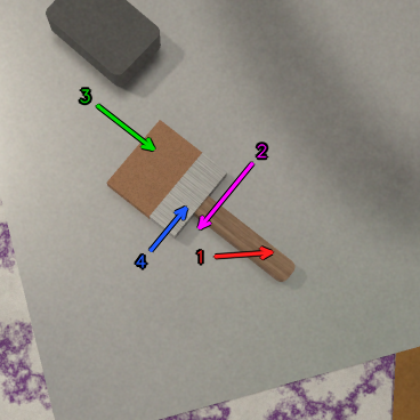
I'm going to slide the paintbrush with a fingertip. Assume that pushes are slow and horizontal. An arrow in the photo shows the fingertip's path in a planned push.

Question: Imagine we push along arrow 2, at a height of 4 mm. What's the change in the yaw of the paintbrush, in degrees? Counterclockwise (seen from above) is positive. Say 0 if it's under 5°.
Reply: -30
